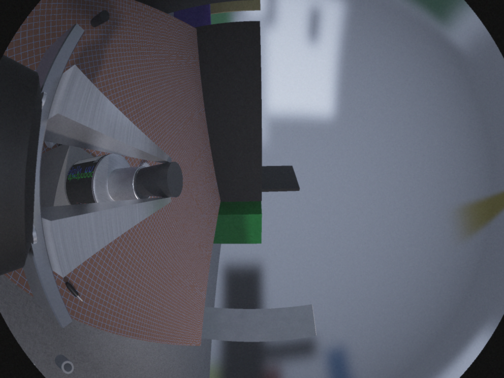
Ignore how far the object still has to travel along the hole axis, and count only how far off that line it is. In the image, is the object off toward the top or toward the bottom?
Top
